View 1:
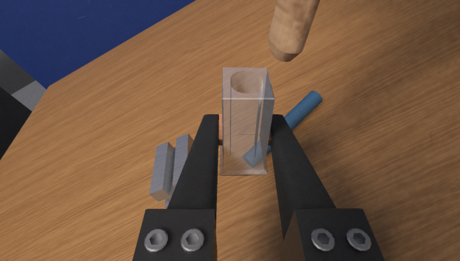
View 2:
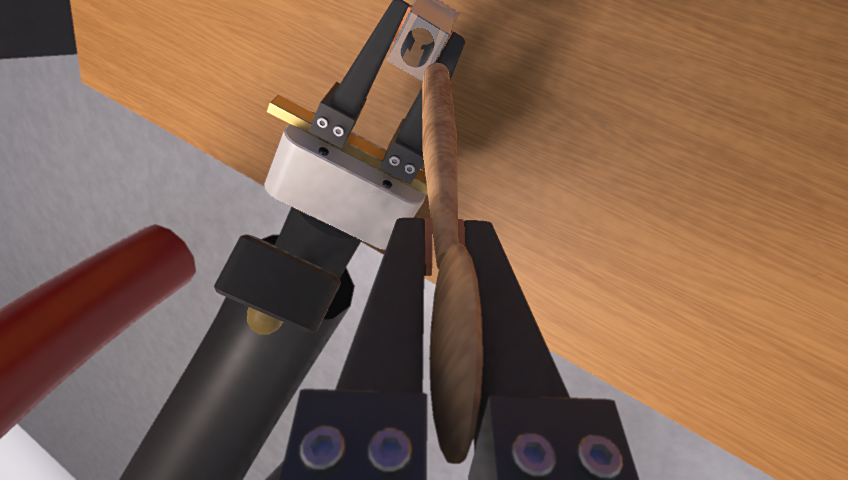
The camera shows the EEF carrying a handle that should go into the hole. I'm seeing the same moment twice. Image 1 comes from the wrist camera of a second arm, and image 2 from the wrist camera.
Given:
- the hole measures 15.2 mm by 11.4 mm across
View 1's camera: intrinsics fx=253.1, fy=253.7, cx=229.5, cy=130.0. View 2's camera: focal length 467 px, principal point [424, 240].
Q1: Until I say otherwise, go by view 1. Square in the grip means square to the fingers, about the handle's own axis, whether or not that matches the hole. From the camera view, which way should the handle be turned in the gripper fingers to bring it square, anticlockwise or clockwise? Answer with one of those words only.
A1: anticlockwise

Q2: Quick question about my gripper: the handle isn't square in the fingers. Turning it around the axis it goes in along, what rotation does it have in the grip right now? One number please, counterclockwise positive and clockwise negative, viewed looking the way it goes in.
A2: -9°

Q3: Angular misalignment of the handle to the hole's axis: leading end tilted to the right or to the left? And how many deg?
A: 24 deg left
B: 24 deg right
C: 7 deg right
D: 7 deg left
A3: D

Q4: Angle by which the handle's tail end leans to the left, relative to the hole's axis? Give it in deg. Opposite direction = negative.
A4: -7

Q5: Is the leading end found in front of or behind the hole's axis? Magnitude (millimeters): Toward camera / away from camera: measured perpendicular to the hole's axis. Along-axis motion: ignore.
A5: 0.9 mm in front

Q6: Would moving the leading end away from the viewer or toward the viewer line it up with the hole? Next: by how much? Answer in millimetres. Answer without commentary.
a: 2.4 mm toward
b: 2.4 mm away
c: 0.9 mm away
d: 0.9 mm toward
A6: c

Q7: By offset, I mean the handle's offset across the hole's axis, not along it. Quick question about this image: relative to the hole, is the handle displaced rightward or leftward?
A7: It's displaced rightward.

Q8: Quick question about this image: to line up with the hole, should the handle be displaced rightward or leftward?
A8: It should be displaced leftward.

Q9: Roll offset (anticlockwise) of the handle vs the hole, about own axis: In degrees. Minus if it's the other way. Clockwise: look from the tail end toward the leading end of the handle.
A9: 17
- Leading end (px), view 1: [281, 55]
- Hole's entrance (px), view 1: [246, 81]
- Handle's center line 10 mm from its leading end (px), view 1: [290, 24]
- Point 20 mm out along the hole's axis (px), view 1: [250, 23]
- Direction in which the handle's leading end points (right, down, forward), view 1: [-0.14, 0.73, 0.67]
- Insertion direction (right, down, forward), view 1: [-0.01, 0.74, 0.67]
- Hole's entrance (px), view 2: [417, 48]
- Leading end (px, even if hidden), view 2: [435, 76]
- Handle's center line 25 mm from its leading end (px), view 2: [437, 104]
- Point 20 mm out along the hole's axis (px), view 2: [410, 62]
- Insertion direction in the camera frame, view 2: [0.10, -0.59, 0.80]
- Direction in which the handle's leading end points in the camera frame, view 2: [-0.01, -0.65, 0.76]
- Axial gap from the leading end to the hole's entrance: 10.9 mm
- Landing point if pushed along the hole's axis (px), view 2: [437, 67]
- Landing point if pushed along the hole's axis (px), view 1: [276, 85]

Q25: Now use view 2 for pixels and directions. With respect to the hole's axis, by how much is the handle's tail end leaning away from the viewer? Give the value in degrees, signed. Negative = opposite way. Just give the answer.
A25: 1

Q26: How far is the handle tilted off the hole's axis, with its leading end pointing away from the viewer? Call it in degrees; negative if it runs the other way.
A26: -1
